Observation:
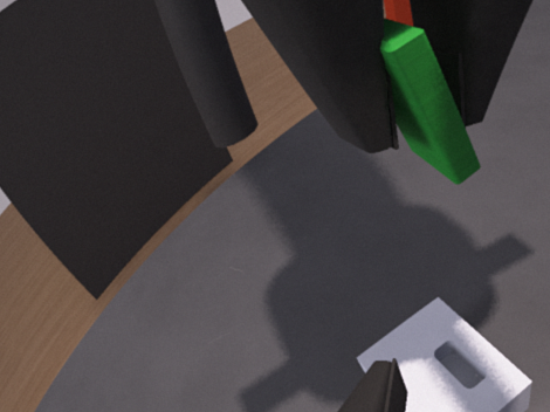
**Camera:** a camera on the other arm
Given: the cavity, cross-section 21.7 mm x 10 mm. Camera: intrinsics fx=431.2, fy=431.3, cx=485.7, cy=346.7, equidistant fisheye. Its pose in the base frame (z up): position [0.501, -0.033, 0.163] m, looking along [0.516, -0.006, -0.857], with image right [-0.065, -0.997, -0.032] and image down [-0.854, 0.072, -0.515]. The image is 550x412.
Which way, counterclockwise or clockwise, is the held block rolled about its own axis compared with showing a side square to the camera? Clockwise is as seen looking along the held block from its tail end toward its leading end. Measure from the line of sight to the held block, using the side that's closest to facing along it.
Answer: counterclockwise

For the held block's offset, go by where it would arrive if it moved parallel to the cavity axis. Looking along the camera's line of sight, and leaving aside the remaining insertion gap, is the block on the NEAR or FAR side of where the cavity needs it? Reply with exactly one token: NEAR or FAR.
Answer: NEAR

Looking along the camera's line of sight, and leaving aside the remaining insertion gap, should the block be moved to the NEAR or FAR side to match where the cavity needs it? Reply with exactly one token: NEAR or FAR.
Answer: FAR

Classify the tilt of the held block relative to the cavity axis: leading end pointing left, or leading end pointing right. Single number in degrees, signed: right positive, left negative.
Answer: 14

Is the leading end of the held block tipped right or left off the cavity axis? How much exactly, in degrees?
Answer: 14° right

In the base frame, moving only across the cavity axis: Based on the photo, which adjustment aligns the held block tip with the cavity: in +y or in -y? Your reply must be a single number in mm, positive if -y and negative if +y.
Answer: -4

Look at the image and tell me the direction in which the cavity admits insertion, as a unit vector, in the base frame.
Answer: [0.00, 0.00, -1.00]

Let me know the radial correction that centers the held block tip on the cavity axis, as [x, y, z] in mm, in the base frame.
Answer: [1.1, 4.2, 0.0]

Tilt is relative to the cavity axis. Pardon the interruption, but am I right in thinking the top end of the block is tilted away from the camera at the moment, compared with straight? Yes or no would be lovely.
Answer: No

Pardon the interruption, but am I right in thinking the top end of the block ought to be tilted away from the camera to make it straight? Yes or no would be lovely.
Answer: Yes

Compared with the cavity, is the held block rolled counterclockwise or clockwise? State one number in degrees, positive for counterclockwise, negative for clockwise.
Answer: -5
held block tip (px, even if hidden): x=445, y=159
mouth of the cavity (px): x=459, y=363
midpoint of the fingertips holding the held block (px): x=410, y=130
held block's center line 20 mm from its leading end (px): x=408, y=86
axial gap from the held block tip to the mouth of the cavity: 88 mm
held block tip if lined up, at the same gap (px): x=425, y=158
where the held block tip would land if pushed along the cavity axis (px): x=471, y=365
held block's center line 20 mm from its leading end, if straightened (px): x=435, y=72
